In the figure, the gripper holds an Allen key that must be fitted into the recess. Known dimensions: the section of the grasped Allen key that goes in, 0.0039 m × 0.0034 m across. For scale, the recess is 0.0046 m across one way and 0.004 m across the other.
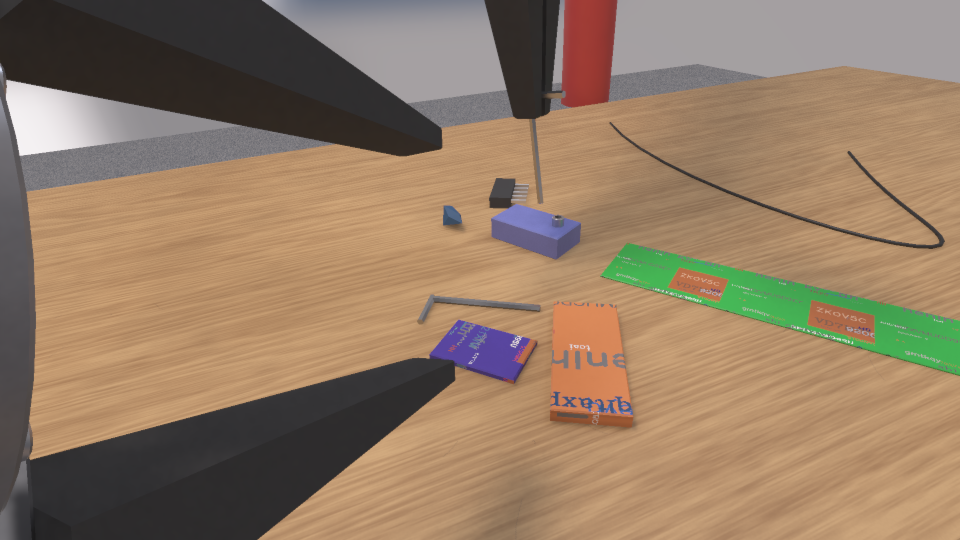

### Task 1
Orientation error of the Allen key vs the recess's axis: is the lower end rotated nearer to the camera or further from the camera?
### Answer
nearer
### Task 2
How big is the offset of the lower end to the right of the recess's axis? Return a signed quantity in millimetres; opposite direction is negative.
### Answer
-11.2
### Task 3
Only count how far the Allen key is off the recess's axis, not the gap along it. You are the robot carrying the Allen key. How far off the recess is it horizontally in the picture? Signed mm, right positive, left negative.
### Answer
-11.2 mm
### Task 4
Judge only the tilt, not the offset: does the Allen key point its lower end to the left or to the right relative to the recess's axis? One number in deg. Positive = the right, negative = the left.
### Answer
7
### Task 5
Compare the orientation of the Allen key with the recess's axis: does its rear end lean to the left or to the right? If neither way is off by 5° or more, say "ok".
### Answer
left
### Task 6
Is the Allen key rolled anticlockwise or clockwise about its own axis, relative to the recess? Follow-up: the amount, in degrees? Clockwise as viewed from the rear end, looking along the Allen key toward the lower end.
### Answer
Unclear from this view: probably between 40° clockwise and 31° anticlockwise. A closer look or another angle would help.
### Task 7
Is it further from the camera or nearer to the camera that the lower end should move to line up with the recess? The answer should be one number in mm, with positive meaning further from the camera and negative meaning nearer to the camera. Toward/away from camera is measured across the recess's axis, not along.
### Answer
16.8
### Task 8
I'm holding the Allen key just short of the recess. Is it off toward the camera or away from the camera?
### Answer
It's off toward the camera.
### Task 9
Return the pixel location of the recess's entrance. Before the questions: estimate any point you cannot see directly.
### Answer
[558, 217]
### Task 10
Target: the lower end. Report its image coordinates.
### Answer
[540, 202]
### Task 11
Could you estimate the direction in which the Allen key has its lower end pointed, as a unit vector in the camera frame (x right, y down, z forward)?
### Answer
[0.15, 0.89, 0.43]
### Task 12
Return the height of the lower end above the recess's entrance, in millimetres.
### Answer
17.1 mm
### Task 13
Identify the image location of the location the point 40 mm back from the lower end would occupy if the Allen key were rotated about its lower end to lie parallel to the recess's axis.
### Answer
[542, 137]
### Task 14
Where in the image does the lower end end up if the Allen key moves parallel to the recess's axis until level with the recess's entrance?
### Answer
[539, 228]
